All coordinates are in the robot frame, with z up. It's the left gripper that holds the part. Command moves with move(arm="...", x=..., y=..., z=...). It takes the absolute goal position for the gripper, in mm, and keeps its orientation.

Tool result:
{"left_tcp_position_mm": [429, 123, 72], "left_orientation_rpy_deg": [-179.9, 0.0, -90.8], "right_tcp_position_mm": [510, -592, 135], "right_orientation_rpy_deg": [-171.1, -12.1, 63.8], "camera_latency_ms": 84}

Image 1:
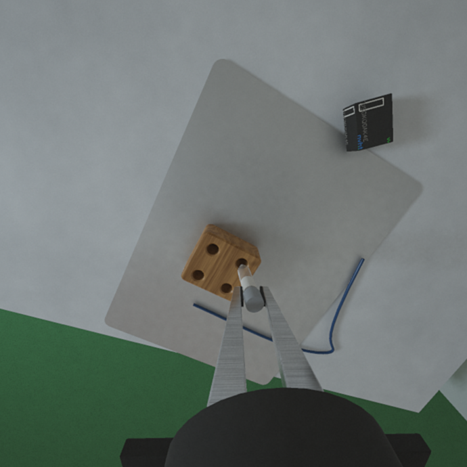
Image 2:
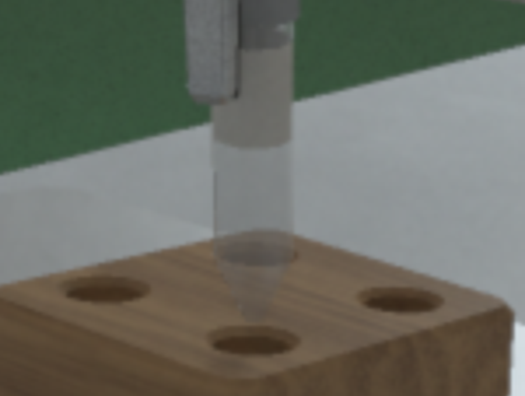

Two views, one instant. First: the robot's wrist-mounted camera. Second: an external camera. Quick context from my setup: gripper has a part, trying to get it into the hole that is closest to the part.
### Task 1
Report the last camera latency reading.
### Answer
84 ms

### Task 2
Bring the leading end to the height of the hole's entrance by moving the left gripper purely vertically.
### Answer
move(arm="left", x=429, y=123, z=69)
